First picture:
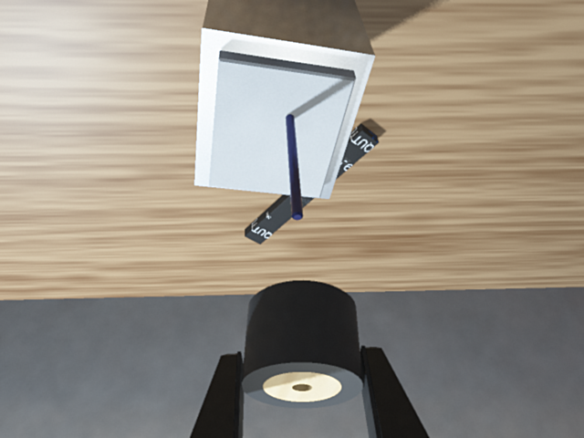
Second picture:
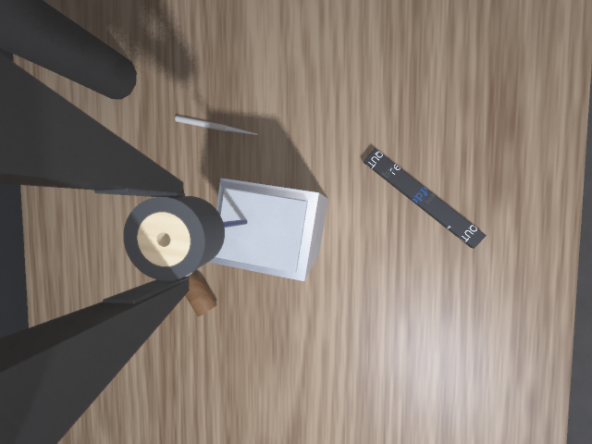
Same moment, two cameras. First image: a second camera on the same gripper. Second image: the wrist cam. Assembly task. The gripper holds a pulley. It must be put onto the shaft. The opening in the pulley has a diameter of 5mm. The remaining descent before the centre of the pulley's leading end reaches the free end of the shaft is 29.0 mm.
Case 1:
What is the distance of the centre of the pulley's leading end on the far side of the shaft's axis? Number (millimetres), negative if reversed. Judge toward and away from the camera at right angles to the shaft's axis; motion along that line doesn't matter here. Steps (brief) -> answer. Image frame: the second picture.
The second picture: leading end at [191, 231], shaft at [209, 226]
The first picture: leading end at [301, 307], shaft at [297, 217]
Let g be the gap along the axis, d the offset away from the second picture's camera, and s the offset downward in the second picture
s ≈ 1.0 mm
In the second picture it looks 7.5 mm out along the axis: 0.44 g + 0.9 d - 0.01 s = 7.5
In the first picture it looks 24.6 mm out along the axis: 0.71 g - 0.71 d + 0.04 s = 24.6
Solving: g = 28.8 mm, d = -5.8 mm
Answer: -5.8

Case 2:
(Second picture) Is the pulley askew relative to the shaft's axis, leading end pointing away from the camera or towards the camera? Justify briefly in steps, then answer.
If it were straight, the pulley would be seen about 29° from end-on
It's seen about 26° from end-on
Its rear end leans 29 - 26 = 3° towards the camera, so its leading end points away from the camera
Answer: away

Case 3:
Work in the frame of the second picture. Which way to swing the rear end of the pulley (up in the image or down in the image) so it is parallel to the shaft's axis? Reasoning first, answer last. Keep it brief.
Leading end at [191, 231]
20 mm back along its center line: [166, 238]
If it were straight, that would be at [162, 235]
The difference has a component of 3.8 px down in the image
At about 2.87 px/mm, that's 3.8 / 2.87 = 1.3 mm
Its rear end leans asin(1.3 / 20) = 4° that way, so its leading end points up in the image
Answer: up

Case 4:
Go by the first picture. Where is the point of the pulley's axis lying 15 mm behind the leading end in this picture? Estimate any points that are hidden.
[302, 360]

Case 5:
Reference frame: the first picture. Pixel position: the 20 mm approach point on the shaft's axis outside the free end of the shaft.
[301, 268]

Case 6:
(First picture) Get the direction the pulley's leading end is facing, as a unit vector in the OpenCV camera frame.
[0.01, -0.76, 0.65]

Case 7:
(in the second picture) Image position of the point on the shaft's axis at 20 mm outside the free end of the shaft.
[189, 229]

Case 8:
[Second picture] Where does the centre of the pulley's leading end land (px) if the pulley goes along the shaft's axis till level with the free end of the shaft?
[220, 227]

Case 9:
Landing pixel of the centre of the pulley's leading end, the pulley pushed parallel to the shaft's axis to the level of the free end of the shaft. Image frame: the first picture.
[296, 230]

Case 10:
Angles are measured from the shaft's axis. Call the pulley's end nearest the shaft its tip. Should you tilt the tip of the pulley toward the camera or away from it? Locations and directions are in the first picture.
away

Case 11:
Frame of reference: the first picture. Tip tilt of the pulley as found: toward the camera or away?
As found, the tip is tilted 4° toward the camera.
